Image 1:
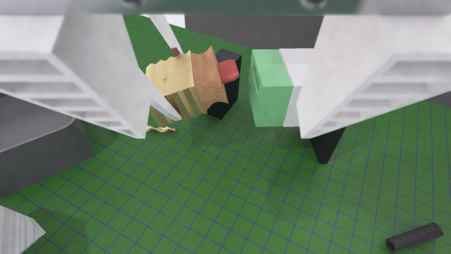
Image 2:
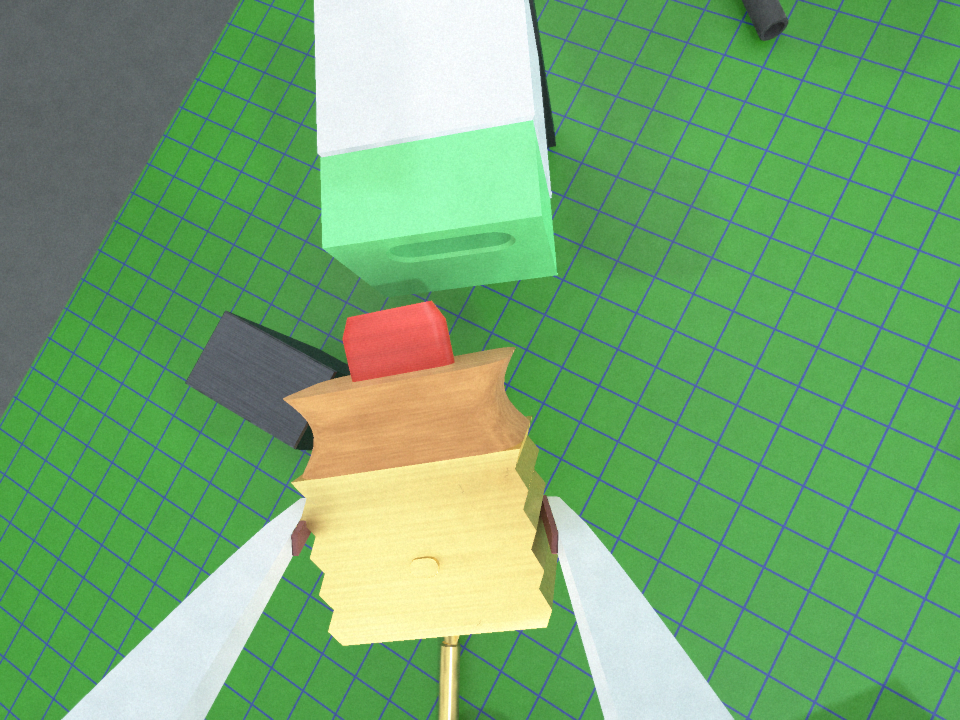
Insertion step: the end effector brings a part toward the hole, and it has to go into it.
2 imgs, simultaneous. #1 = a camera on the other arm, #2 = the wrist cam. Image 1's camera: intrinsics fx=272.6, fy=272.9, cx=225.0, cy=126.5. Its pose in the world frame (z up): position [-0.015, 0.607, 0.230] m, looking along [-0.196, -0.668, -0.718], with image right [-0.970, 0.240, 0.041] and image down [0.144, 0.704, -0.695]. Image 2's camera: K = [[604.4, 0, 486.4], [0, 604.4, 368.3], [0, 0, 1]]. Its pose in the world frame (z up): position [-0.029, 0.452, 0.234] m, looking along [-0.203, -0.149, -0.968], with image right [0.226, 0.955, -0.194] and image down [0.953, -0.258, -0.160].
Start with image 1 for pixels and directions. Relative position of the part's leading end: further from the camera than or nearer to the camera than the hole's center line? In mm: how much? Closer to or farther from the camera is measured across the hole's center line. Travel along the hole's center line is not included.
Further, 13.4 mm
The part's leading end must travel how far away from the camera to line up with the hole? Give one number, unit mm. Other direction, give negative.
-13.4
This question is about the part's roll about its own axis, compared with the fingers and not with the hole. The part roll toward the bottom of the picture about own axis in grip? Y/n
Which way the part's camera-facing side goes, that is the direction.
No
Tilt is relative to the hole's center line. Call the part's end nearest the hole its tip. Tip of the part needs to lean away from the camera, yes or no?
Yes
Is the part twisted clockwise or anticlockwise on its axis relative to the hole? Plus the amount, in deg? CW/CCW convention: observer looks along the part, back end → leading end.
Anticlockwise, 1°
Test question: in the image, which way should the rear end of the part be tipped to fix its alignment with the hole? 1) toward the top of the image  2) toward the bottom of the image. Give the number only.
1
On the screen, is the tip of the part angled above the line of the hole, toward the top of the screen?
Yes
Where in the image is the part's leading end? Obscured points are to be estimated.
(237, 67)
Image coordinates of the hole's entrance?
(255, 79)
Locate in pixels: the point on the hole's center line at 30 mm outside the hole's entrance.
(221, 79)
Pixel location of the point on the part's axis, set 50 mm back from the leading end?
(184, 85)
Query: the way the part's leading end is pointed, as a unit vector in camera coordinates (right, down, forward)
[0.95, -0.30, -0.10]
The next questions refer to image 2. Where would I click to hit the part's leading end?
(389, 309)
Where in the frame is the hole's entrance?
(450, 248)
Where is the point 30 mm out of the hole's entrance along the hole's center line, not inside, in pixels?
(457, 362)
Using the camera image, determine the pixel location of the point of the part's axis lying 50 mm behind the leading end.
(429, 493)
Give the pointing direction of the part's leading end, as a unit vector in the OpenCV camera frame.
[-0.20, -0.97, -0.13]
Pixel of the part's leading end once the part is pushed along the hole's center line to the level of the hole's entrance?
(386, 256)
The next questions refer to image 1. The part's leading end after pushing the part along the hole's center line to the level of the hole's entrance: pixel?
(252, 67)
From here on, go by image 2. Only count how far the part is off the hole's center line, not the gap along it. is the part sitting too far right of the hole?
no
